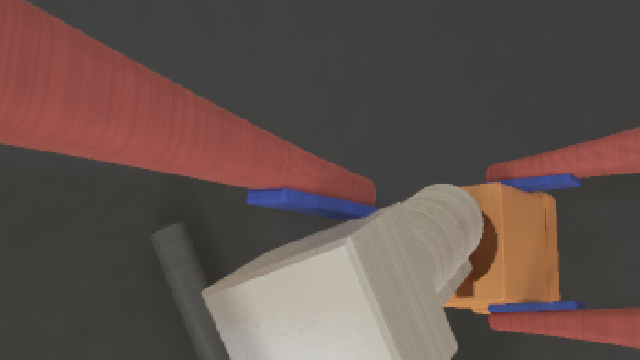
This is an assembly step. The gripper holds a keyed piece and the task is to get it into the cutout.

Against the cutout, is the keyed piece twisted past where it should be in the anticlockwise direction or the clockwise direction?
anticlockwise
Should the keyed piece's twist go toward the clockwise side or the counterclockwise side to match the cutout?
clockwise
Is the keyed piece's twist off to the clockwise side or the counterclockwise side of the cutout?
counterclockwise
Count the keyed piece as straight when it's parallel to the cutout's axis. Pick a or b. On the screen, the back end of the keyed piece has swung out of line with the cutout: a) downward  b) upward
a
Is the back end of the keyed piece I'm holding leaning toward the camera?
Yes.
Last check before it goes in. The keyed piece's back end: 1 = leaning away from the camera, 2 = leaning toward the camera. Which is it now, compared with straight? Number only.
2
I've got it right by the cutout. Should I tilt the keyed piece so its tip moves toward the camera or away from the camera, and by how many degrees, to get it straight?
Tip toward the camera, 21°
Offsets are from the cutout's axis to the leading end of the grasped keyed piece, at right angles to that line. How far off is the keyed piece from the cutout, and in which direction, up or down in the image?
4.8 mm up
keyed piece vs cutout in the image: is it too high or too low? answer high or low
high
